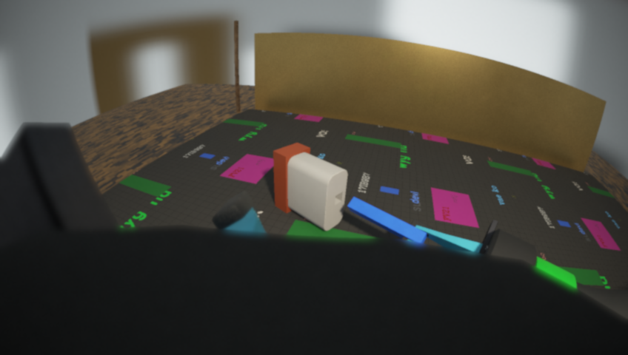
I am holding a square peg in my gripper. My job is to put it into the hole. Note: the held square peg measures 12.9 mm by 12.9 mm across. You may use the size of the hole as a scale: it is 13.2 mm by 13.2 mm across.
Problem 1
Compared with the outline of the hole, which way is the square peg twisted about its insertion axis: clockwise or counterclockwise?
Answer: It's twisted counterclockwise.
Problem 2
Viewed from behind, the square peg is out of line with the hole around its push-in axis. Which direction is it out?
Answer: Counterclockwise
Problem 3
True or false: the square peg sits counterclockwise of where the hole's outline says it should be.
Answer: True.
